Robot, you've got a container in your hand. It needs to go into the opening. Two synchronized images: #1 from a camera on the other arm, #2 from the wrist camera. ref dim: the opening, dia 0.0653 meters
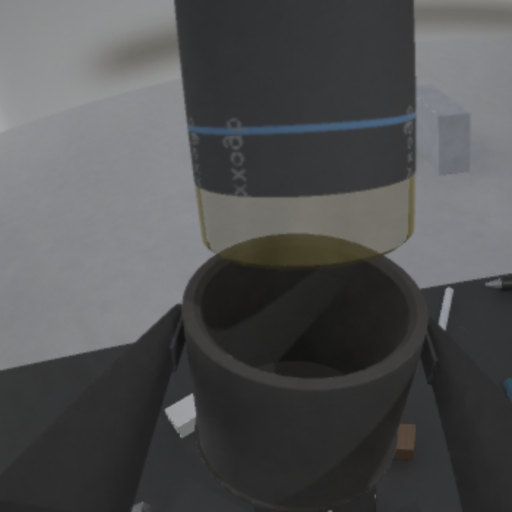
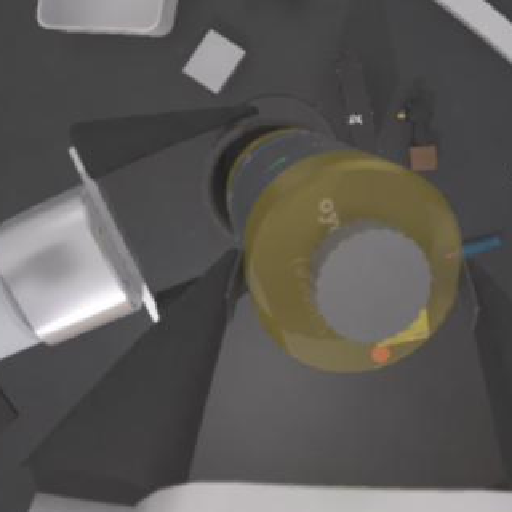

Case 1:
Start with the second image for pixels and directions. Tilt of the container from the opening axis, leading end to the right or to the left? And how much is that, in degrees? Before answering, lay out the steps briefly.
Leading end at [291, 193]
50 mm back along its center line: [309, 214]
If it were straight, that would be at [290, 234]
The difference has a component of 17.9 px to the right
At about 2.42 px/mm, that's 17.9 / 2.42 = 7.4 mm
Its tail end leans asin(7.4 / 50) = 9° that way, so its leading end points to the left
Answer: 9° left
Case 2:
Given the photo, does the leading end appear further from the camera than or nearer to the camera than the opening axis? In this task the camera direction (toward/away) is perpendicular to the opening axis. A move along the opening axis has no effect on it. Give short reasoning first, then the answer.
The second image: leading end at [291, 193], opening at [273, 188]
The first image: leading end at [308, 231], opening at [306, 296]
Let g be the gap along the axis, d the offset away from the second image's camera, and s the offset to the right in the second image
s ≈ 9.2 mm
In the second image it looks 1.5 mm out along the axis: 0.33 g + 0.94 d - 0.04 s = 1.5
In the first image it looks 20.0 mm out along the axis: 0.79 g - 0.21 d + 0.57 s = 20.0
Solving: g = 17.6 mm, d = -4.2 mm
Answer: Nearer
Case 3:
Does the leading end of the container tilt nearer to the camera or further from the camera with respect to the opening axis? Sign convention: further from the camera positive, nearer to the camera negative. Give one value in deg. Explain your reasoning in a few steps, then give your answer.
Leading end at [291, 193]
50 mm back along its center line: [309, 214]
If it were straight, that would be at [290, 234]
The difference has a component of 19.7 px nearer to the camera
At about 2.23 px/mm, that's 19.7 / 2.23 = 8.8 mm
Its tail end leans asin(8.8 / 50) = 10° that way, so its leading end points further from the camera
Answer: 10
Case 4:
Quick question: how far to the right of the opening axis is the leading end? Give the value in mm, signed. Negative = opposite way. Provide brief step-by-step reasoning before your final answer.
Leading end at [291, 193], opening at [273, 188]
Gap along the axis ≈ 17.5 mm
Pushed straight in, it lands at [291, 181]
Its miss has a component of 17.6 px to the right
Scale that way ≈ 1.92 px/mm
Offset = 17.6 / 1.92 = 9.2 mm
Answer: 9.2
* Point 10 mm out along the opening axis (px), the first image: [308, 270]
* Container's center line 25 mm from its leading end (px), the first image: [303, 150]
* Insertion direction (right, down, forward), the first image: [-0.04, 0.72, 0.69]
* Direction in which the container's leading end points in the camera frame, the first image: [0.06, 0.85, 0.52]
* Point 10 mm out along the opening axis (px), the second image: [272, 195]
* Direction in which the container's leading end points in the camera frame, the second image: [-0.23, -0.35, 0.91]
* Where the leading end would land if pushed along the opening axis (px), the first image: [305, 277]
